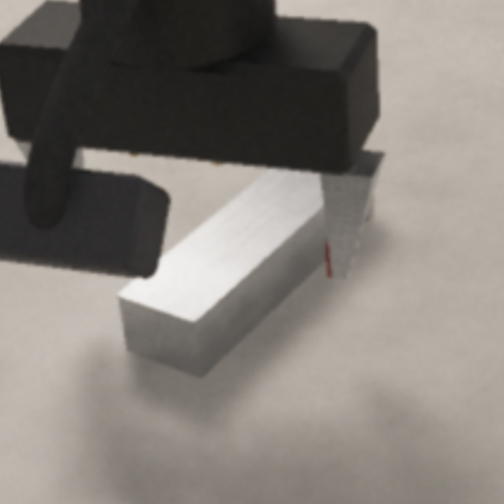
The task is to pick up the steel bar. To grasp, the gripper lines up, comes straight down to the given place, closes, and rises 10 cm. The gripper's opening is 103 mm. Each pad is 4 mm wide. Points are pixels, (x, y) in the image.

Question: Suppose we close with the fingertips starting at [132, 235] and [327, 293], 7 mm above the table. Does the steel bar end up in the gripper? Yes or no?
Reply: Yes
